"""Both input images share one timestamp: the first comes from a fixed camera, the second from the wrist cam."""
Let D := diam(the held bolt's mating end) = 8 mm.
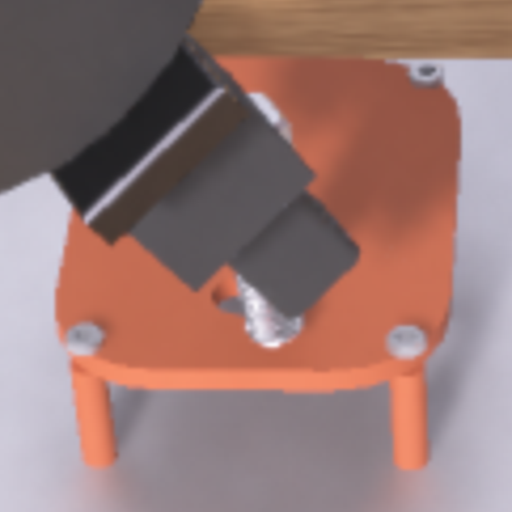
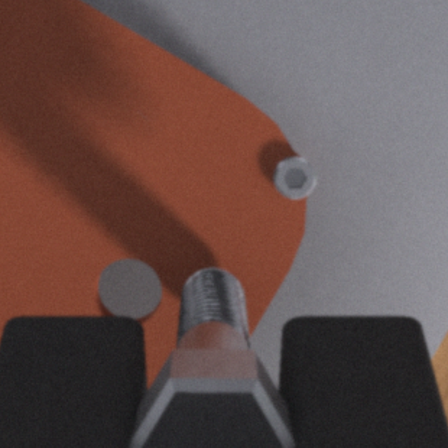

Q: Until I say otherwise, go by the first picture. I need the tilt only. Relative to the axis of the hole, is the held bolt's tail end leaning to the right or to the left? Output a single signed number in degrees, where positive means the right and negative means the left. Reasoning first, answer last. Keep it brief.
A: Tip at (275, 327)
10 mm back along its center line: (264, 272)
If it were straight, that would be at (271, 269)
The difference has a component of 7.1 px to the left
At about 7.46 px/mm, that's 7.1 / 7.46 = 1.0 mm
Its tail end leans asin(1.0 / 10) = 6° that way, so its tip points to the right
Final answer: -6
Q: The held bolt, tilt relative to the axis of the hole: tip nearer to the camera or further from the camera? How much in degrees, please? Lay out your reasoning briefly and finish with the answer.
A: Tip at (275, 327)
10 mm back along its center line: (264, 272)
If it were straight, that would be at (271, 269)
The difference has a component of 2.1 px nearer to the camera
At about 4.69 px/mm, that's 2.1 / 4.69 = 0.4 mm
Its tail end leans asin(0.4 / 10) = 2° that way, so its tip points further from the camera
Final answer: 2 degrees further
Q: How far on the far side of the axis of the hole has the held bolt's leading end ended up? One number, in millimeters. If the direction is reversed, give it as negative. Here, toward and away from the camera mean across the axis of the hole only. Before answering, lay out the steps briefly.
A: The first picture: tip at (275, 327), hole at (242, 294)
The second picture: tip at (213, 297), hole at (128, 292)
Let g be the gap along the axis, d the offset away from the first picture's camera, and s the offset to the right in the first picture
s ≈ 4.2 mm
In the first picture it looks -4.8 mm out along the axis: 0.78 g + 0.63 d = -4.8
In the second picture it looks 10.0 mm across the axis (right is positive): -1.0 d = 10.0
Solving: g = 1.9 mm, d = -10.0 mm
Final answer: -10.0
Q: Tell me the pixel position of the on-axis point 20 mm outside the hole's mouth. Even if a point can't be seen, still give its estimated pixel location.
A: (232, 178)
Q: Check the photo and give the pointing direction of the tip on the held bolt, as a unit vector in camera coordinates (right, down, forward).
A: [0.13, 0.66, 0.74]
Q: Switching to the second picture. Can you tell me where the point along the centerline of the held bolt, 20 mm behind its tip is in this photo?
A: (213, 368)
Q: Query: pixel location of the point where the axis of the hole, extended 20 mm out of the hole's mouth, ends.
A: (107, 341)
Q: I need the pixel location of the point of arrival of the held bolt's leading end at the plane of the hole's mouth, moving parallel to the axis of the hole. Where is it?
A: (213, 293)
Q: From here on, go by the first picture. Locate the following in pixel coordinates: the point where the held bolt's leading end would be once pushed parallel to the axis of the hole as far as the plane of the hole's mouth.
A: (276, 338)
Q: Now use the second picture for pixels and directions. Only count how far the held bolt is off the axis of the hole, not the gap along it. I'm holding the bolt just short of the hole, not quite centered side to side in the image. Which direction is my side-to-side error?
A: Rightward.
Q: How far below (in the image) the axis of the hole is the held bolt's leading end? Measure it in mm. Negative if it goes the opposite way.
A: 0.0
